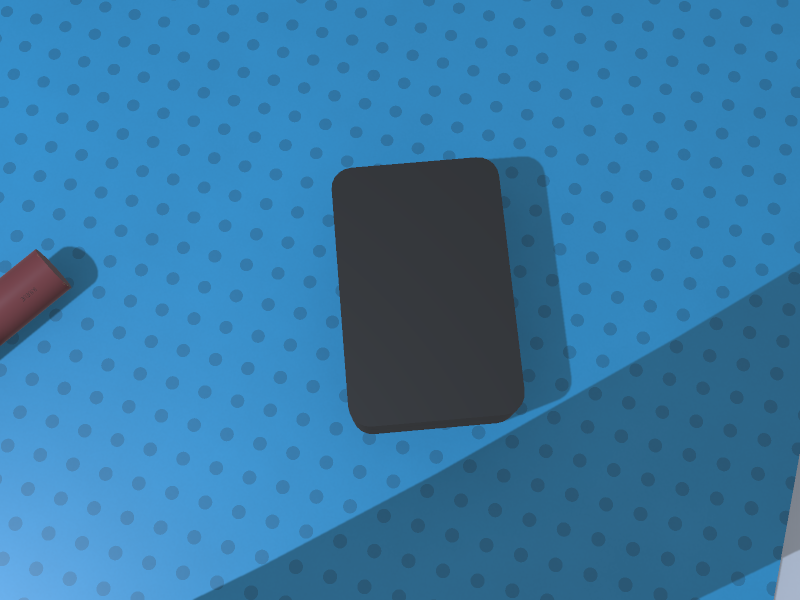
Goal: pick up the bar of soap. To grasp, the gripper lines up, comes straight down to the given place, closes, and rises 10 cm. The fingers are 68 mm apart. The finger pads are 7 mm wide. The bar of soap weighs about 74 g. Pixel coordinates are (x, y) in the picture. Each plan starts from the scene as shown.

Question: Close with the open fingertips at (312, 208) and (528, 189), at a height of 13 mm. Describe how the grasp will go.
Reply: It's held firmly, and lifts cleanly.

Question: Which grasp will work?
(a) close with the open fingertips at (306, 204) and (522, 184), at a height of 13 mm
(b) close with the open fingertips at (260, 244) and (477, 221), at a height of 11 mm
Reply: (a)

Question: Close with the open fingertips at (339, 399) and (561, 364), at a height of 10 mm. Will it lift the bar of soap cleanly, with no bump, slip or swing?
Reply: Yes

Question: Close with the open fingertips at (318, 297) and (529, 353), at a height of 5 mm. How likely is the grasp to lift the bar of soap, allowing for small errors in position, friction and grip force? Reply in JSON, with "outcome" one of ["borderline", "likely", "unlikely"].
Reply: {"outcome": "likely"}

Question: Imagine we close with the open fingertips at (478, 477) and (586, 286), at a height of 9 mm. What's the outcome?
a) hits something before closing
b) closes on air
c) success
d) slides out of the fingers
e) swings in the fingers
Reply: d

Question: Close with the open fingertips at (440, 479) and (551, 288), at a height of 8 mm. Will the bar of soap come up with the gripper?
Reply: No.

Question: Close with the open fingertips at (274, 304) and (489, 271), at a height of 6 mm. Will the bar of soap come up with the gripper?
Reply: No

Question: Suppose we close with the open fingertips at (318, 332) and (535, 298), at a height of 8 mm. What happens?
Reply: It's held firmly, and lifts cleanly.

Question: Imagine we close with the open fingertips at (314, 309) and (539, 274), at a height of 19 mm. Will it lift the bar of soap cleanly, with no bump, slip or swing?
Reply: Yes
